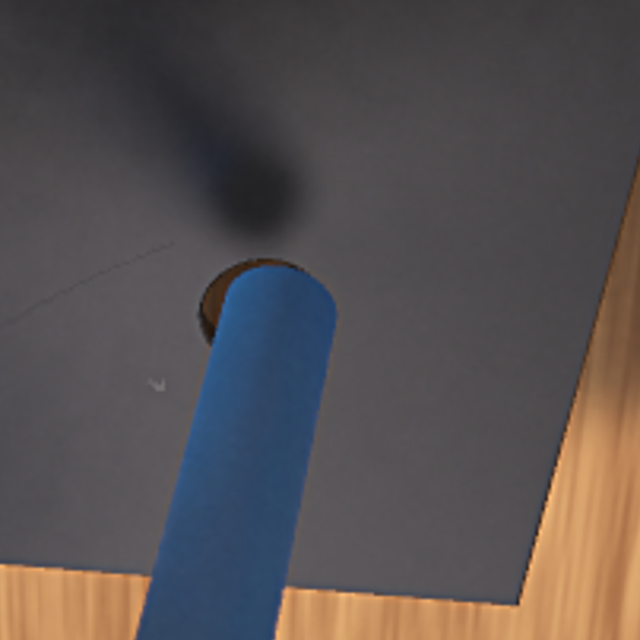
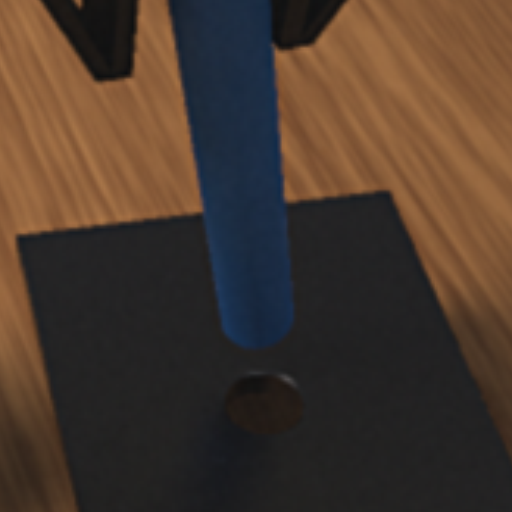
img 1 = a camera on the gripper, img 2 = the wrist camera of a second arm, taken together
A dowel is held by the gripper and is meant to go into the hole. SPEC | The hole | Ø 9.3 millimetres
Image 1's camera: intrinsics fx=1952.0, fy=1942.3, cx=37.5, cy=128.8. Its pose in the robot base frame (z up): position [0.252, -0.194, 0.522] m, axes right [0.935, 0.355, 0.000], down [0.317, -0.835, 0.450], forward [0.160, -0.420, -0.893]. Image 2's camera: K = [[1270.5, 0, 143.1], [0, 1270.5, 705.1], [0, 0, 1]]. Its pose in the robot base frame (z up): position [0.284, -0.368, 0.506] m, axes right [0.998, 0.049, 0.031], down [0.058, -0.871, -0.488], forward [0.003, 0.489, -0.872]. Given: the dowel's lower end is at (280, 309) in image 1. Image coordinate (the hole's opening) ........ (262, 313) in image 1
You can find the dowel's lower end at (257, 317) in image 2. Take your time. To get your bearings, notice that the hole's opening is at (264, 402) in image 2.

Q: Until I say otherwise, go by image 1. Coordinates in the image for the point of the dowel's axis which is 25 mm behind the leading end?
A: (221, 567)

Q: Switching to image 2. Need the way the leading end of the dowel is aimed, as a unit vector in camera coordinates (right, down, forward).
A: [0.15, 0.27, 0.95]

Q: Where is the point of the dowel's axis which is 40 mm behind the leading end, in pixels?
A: (224, 47)

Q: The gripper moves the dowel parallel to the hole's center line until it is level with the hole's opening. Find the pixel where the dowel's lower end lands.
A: (249, 368)

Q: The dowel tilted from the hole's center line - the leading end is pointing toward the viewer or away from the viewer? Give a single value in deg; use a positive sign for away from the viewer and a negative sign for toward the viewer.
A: 15

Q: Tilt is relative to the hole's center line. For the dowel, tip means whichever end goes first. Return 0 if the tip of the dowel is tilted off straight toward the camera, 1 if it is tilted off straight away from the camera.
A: 1

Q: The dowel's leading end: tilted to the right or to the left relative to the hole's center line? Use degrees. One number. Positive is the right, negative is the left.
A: 8

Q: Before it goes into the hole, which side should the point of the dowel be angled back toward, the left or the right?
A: It should be angled back toward the left.

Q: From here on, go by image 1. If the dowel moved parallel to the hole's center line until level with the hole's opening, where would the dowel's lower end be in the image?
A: (268, 252)

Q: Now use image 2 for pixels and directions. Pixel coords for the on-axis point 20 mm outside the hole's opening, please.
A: (286, 266)

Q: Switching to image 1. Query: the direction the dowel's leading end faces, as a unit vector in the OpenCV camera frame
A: [0.24, -0.57, 0.78]

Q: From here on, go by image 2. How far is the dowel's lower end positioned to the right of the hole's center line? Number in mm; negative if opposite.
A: -2.3

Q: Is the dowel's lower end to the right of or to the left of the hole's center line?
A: left

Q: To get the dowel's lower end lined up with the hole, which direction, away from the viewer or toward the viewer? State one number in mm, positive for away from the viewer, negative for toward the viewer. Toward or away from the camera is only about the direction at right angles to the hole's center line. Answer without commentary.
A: -4.9

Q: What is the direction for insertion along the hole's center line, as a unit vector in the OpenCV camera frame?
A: [-0.03, 0.49, 0.87]
